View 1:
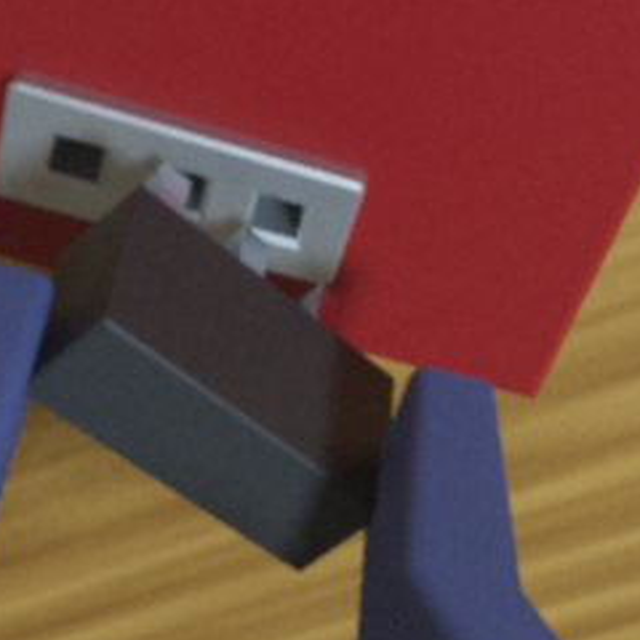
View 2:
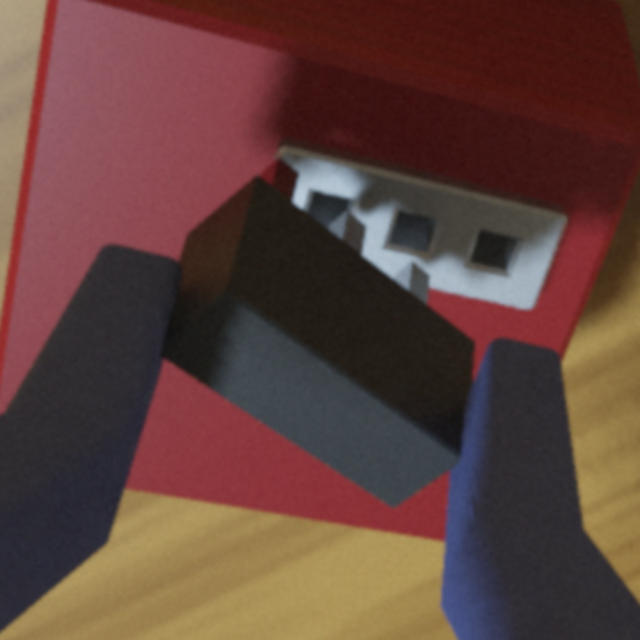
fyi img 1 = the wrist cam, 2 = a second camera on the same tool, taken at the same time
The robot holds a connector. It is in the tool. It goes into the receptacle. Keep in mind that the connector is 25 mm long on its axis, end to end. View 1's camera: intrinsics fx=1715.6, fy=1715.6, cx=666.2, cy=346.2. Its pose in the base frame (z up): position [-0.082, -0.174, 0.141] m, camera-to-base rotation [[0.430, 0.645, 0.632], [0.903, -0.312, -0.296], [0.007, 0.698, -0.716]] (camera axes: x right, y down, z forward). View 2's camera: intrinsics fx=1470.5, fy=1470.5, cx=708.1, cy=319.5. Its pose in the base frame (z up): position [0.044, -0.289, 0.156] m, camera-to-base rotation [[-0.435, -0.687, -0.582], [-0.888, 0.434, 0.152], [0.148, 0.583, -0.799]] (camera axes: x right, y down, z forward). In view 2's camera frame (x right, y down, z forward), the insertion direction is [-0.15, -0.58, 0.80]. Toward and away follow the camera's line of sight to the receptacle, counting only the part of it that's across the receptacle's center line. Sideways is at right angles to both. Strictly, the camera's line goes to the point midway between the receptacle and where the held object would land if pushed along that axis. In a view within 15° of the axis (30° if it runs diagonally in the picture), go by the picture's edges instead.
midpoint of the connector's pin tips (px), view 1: (247,242)
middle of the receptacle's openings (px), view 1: (177,192)
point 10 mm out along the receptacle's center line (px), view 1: (150,276)
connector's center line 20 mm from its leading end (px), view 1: (216,411)
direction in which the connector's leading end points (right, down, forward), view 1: [-0.08, -0.64, 0.76]
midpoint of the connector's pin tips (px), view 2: (348,225)
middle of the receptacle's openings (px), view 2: (412,234)
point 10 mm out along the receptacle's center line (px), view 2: (411,293)
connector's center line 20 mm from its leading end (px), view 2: (322,369)
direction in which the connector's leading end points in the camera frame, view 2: [-0.08, -0.64, 0.76]
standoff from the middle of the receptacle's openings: 2.5 mm
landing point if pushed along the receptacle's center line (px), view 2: (349,211)
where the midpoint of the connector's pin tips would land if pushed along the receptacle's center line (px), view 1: (252,222)
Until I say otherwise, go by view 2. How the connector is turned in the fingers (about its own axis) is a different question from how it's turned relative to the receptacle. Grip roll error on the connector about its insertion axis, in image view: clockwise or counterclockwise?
clockwise
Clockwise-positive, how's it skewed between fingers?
+28.9°
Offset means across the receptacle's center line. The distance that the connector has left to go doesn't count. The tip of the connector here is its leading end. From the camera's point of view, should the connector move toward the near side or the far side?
Toward the far side.
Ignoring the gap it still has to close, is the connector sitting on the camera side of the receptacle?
Yes
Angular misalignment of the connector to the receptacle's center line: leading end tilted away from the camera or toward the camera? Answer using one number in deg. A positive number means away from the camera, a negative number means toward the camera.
-4.7
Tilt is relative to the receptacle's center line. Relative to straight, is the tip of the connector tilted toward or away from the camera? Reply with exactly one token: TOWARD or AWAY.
TOWARD
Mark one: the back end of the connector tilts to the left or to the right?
left
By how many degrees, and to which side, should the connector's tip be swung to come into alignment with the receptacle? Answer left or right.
3.3 degrees, left
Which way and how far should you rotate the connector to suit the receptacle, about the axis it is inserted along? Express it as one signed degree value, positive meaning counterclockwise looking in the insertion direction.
+28.9°
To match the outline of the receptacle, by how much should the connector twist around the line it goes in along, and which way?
Anticlockwise, 28.9°.
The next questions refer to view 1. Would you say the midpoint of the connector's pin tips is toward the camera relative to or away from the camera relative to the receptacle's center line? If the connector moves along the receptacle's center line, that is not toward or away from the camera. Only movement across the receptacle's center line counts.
away
